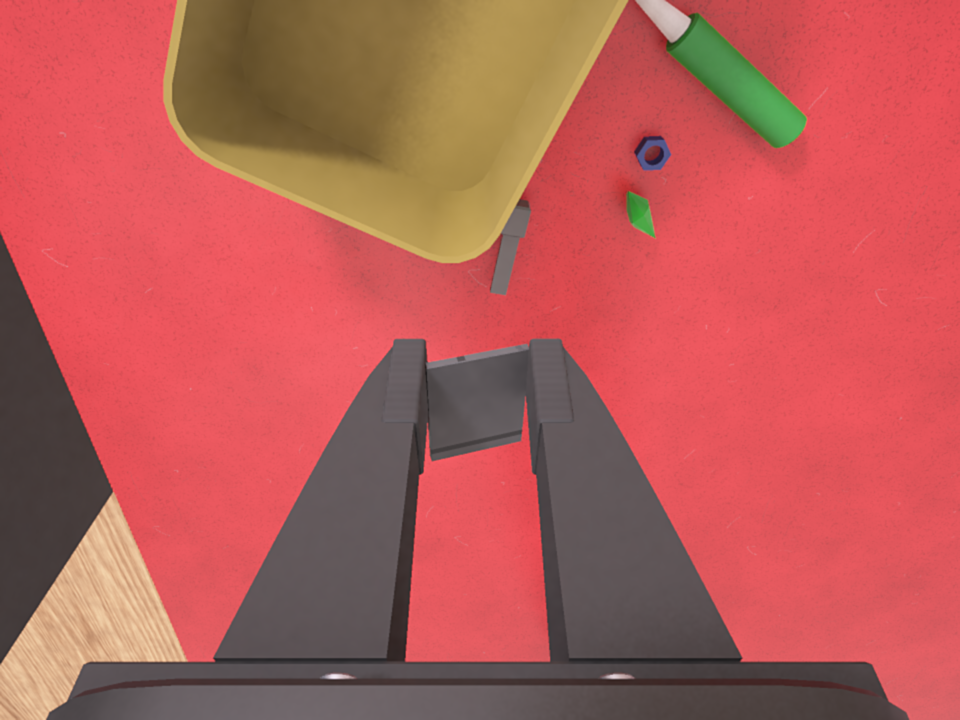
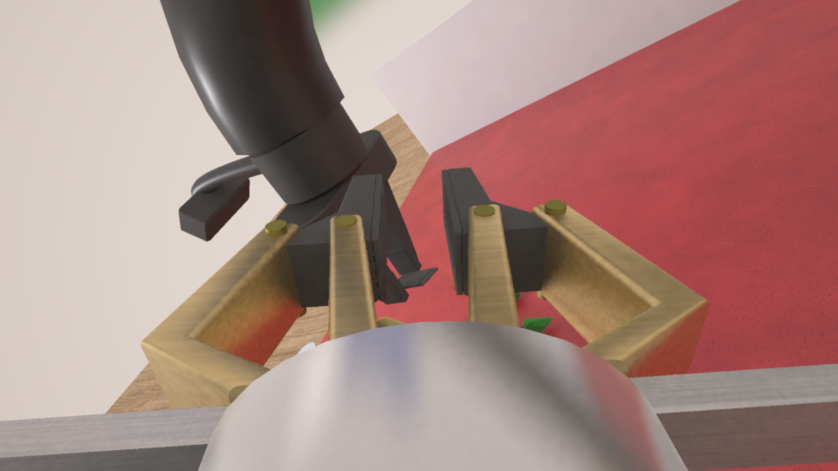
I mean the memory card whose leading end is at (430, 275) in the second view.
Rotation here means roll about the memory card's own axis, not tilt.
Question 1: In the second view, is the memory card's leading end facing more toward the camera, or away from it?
Toward
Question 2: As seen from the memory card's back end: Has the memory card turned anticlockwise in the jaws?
Yes
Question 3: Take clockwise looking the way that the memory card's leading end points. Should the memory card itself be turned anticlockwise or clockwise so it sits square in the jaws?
Clockwise
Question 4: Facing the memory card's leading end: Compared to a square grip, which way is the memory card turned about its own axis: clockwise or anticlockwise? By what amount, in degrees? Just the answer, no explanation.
Clockwise, 17.0°
